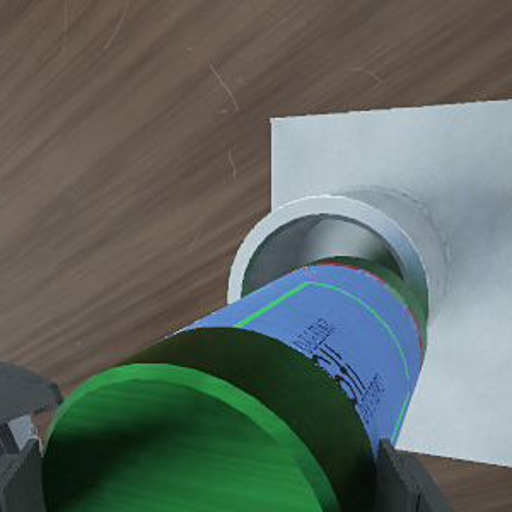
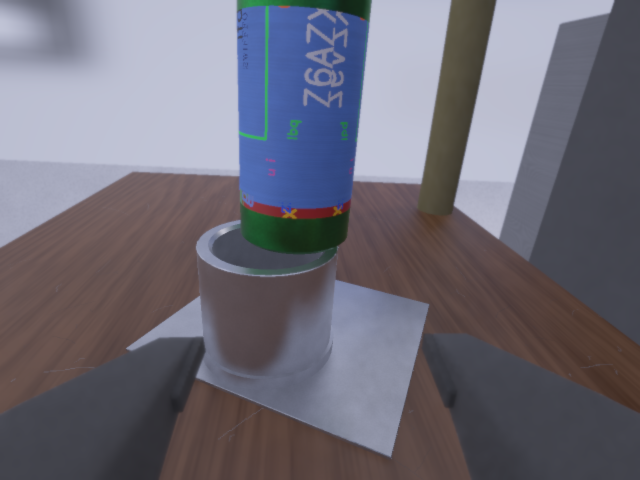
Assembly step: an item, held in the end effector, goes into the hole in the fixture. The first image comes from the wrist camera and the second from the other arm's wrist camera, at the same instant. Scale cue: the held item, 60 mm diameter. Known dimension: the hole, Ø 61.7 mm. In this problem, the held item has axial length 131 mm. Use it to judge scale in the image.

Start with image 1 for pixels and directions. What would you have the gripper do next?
Move the item 10 mm to the left and 11 mm toward the top of the picture. Then guide it straight in.

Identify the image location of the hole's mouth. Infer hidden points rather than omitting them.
(320, 304)

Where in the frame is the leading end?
(342, 337)

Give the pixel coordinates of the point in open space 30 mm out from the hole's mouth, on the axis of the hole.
(296, 323)

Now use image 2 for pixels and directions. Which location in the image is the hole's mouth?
(269, 241)

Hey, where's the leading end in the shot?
(294, 233)

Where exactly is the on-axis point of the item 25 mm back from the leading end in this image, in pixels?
(296, 190)

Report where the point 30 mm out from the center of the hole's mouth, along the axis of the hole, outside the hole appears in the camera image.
(269, 189)

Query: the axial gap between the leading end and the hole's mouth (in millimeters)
4

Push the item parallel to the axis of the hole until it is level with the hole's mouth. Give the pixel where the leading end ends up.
(294, 239)

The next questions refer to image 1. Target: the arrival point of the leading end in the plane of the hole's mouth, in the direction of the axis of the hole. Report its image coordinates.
(344, 334)
